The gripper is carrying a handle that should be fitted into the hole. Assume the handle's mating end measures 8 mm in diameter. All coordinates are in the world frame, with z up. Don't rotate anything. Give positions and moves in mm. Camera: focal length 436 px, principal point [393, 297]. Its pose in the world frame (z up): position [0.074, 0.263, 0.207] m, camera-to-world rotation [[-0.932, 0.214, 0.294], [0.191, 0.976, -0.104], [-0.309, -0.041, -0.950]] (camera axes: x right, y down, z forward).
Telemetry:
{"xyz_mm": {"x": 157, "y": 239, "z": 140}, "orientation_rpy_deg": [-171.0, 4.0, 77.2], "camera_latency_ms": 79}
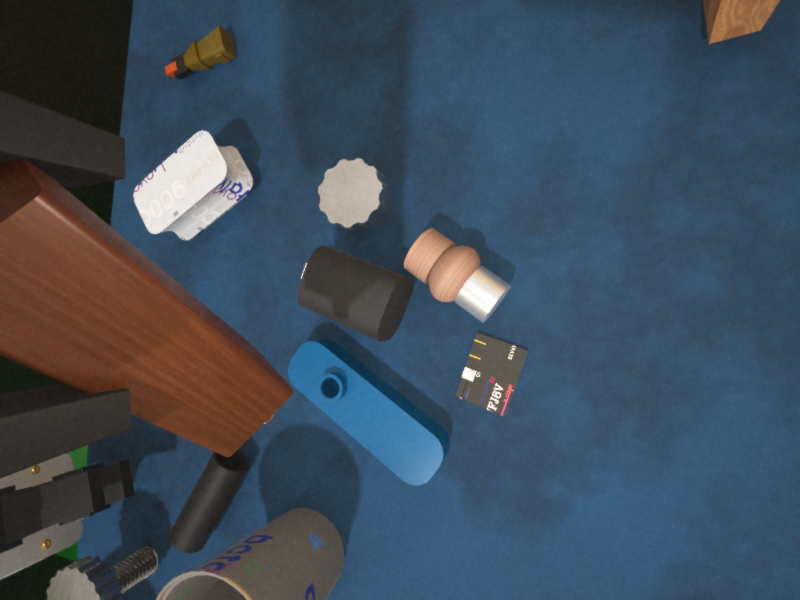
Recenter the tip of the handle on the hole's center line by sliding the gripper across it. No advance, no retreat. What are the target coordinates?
{"x": 165, "y": 239, "z": 140}
